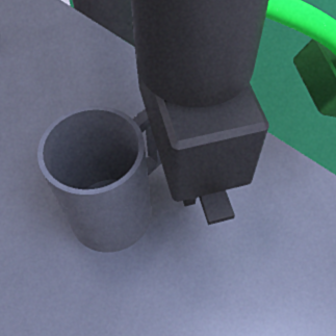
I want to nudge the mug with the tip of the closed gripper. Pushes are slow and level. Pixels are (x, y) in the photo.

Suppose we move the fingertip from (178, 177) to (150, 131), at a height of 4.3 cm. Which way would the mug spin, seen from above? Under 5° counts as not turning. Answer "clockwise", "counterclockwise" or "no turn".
counterclockwise
